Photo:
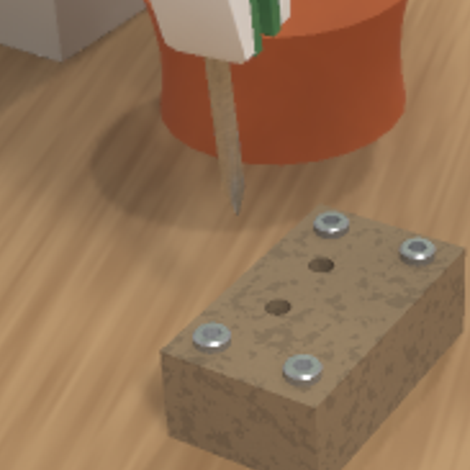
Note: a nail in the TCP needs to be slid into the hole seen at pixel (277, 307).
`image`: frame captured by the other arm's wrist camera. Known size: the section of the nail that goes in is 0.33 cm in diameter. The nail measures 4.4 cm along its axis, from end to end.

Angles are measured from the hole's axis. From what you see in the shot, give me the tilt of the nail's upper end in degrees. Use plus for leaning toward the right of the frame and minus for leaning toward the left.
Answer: -2.9°
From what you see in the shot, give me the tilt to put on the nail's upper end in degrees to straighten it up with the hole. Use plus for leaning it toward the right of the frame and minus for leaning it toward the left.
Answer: 2.9°
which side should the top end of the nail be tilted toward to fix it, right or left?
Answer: right
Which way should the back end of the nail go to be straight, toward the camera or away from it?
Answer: Away from the camera, by 3.1°.
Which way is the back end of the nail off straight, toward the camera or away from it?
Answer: Toward the camera, by 3.1°.
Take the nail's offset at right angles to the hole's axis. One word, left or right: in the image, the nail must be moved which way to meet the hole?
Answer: right
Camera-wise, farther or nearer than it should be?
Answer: Farther
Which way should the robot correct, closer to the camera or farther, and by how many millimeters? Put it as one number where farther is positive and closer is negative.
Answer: -2.2 mm
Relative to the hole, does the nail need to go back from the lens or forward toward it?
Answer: Forward toward the lens, 2.2 mm.
